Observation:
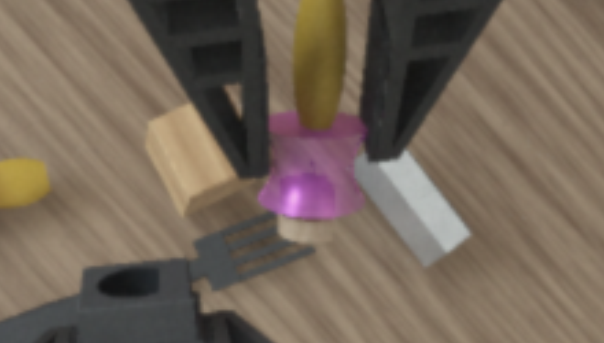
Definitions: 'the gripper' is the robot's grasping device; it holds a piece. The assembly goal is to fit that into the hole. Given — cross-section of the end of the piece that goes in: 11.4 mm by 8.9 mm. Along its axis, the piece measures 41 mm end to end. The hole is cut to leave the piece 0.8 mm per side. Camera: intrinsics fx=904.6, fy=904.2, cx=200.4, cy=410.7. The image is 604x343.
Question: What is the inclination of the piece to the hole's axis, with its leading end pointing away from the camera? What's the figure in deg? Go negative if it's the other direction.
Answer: 0
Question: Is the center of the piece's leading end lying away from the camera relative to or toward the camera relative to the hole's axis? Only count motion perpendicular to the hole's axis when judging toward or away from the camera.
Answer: Away
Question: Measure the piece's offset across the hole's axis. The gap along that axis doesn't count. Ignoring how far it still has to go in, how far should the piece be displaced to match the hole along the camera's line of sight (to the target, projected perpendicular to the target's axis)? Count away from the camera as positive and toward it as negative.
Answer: -15.3 mm
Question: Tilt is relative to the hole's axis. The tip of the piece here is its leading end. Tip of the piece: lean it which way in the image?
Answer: Right
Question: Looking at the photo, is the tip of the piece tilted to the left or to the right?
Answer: To the left.
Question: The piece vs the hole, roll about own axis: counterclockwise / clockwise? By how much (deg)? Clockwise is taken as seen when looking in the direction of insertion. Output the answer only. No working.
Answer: 0 deg
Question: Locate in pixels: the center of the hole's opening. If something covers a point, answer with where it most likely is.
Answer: (135, 282)
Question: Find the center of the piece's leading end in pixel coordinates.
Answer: (309, 232)
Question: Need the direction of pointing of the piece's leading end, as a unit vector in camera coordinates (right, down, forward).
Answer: [0.01, 0.86, 0.51]
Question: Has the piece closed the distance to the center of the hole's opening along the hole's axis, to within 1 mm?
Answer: Yes
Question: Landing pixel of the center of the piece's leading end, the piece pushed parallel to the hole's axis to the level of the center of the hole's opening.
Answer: (309, 234)
